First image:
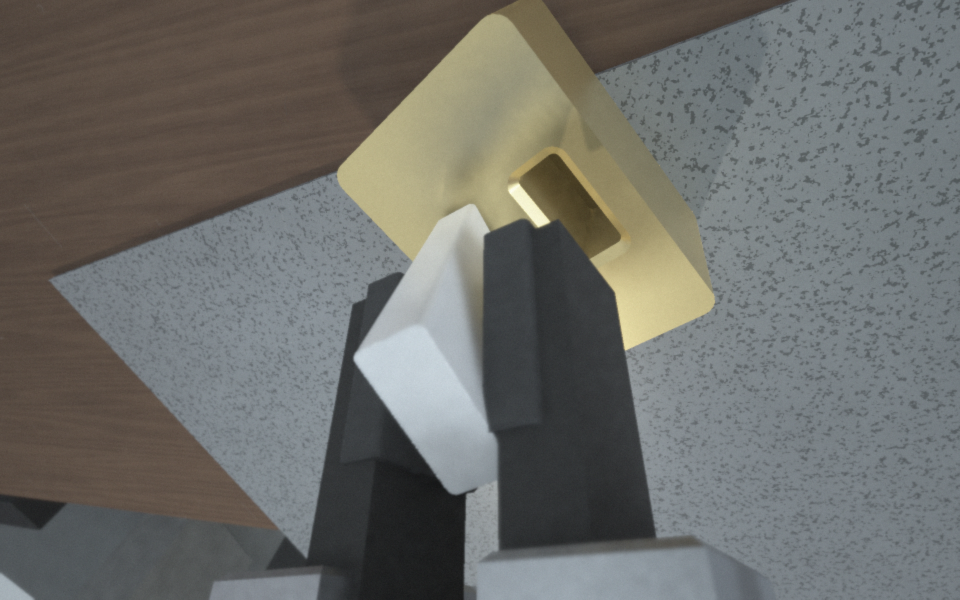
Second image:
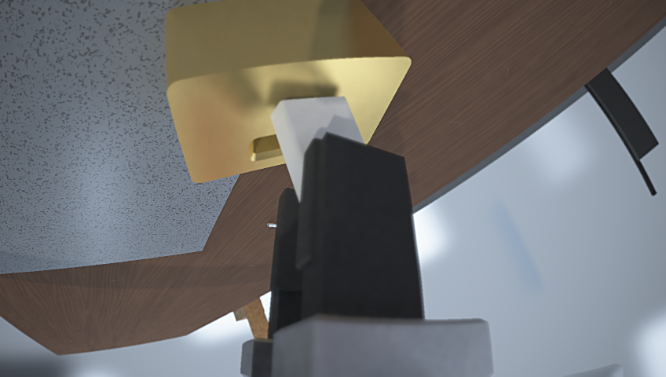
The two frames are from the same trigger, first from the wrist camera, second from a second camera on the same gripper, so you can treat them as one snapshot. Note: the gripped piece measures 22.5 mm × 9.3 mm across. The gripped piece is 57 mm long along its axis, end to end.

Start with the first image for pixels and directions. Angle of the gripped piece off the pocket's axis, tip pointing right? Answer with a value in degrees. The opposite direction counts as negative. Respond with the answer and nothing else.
-5

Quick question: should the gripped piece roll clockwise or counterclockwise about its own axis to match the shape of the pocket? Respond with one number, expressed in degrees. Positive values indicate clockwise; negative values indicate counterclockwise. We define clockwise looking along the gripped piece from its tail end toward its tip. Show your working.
Across its tip, its midline runs from (461, 266) to (498, 247)
Matched to the pocket, that would run from (464, 269) to (496, 244)
So it's rolled about 12° clockwise
Answer: -12

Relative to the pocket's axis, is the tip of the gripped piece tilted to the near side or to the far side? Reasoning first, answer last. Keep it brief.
If it were straight, the gripped piece would be seen about 33° from end-on
It's seen about 20° from end-on
Its tail end leans 33 - 20 = 13° to the near side, so its tip points to the far side
Answer: far side

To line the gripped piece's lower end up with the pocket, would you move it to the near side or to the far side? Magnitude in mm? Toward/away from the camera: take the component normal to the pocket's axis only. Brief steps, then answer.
The first image: tip at (480, 256), pocket at (569, 213)
The second image: tip at (308, 105), pocket at (286, 143)
Let g be the gap along the axis, d the offset away from the first image's camera, and s the offset to the right in the first image
s ≈ -14.3 mm
In the first image it looks 12.8 mm out along the axis: 0.43 g + 0.89 d + 0.15 s = 12.8
In the second image it looks -8.3 mm out along the axis: 0.84 g - 0.52 d + 0.13 s = -8.3
Solving: g = 2.1 mm, d = 15.8 mm
Answer: near side, 15.8 mm
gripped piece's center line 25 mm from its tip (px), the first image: (467, 303)
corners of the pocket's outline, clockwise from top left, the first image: (513, 183), (553, 153), (623, 243), (583, 267)
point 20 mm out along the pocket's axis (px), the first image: (557, 263)
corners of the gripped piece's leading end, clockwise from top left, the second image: (280, 100), (346, 95), (331, 110), (269, 117)
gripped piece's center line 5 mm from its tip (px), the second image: (314, 120)
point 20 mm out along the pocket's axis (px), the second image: (305, 193)
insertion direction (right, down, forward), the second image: [-0.37, -0.85, 0.37]
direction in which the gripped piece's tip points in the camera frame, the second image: [-0.35, -0.93, 0.13]
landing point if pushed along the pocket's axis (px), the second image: (306, 100)
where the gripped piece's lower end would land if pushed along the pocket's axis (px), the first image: (482, 252)
